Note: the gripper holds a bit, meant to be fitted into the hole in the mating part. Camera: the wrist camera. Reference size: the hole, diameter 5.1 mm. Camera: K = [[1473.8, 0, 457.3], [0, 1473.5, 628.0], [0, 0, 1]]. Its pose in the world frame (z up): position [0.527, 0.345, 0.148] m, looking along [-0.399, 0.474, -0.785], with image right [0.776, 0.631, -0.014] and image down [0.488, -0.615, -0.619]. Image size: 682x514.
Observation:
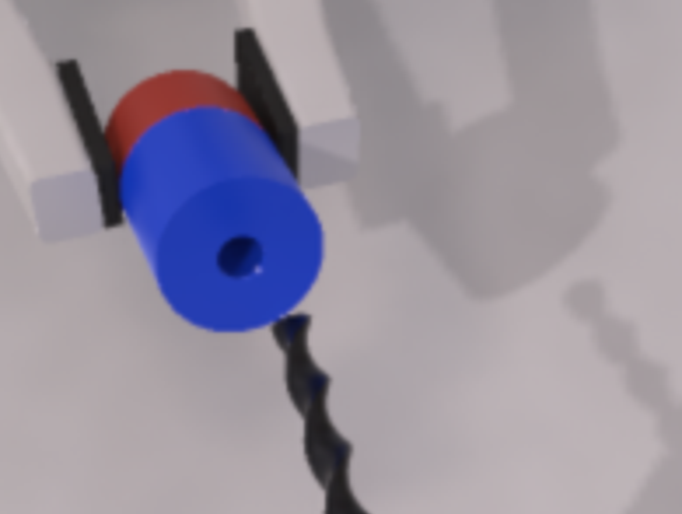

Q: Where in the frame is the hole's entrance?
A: (241, 257)

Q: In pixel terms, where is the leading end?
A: (291, 323)

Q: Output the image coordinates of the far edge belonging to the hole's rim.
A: (251, 275)

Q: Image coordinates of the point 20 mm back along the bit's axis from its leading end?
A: (324, 434)

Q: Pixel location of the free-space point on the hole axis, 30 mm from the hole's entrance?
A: (327, 417)

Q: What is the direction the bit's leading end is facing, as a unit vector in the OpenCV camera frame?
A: [-0.24, -0.68, 0.69]

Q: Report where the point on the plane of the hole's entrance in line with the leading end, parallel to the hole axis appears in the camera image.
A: (261, 268)

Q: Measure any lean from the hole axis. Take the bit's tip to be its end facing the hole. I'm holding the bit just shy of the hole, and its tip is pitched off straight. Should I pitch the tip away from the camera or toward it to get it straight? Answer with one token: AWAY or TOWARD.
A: TOWARD

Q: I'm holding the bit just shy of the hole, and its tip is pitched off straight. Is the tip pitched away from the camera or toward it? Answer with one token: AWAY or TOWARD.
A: AWAY

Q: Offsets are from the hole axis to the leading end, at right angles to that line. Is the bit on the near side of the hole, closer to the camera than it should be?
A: No

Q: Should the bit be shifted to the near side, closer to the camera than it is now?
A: Yes

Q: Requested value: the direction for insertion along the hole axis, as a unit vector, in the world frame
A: [-0.87, 0.48, -0.08]

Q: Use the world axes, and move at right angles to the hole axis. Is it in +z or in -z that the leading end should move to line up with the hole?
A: +z

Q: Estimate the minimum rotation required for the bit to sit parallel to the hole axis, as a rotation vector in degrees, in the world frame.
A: [0, 2, 8]

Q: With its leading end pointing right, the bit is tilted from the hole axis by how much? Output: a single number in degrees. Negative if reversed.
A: 7

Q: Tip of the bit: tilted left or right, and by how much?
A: Right by 7°

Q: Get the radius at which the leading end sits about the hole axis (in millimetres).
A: 2.8
